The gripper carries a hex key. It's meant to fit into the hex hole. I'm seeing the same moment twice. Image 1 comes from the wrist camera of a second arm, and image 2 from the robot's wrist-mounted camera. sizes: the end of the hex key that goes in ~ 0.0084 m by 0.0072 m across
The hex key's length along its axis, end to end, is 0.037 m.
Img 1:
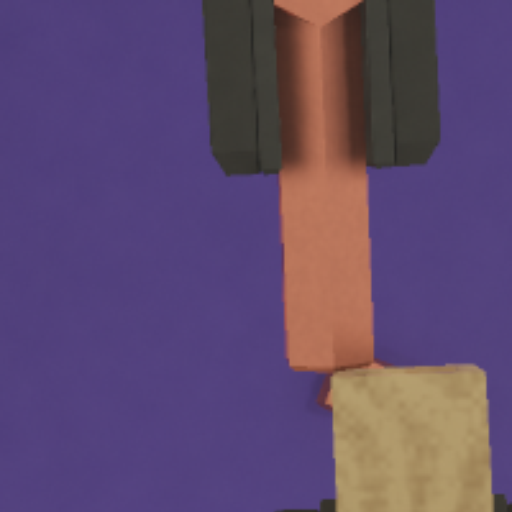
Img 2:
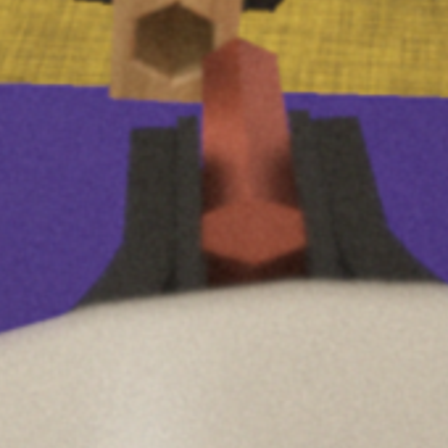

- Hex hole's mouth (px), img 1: (406, 370)
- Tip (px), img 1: (329, 365)
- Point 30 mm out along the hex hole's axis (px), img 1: (388, 18)
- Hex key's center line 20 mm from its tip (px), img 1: (319, 133)
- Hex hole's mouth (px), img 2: (174, 44)
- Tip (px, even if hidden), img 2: (240, 72)
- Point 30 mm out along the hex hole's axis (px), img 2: (170, 262)
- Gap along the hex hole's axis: 0.6 mm
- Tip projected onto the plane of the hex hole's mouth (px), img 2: (240, 69)
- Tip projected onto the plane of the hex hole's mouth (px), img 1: (329, 372)
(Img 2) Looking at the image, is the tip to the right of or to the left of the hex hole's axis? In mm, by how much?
Right, 6.3 mm
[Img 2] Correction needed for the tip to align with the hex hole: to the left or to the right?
Left
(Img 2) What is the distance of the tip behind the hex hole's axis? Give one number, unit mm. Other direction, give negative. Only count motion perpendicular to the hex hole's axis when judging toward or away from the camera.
+3.0
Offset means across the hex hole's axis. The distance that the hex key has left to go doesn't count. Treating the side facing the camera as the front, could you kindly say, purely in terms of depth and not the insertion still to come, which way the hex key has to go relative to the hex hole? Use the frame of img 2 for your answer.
Toward the front
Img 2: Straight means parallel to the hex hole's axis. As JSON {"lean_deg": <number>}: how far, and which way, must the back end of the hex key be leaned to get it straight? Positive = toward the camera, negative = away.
{"lean_deg": -7.4}
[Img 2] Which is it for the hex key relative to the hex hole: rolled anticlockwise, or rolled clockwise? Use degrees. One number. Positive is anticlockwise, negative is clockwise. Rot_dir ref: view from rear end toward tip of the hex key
+7.4
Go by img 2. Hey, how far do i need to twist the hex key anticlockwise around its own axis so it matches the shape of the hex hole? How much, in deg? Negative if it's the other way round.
-7.4
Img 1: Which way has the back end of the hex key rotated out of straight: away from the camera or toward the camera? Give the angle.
Toward the camera, 7.4°
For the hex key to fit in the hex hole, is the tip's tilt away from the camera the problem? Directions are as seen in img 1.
Yes
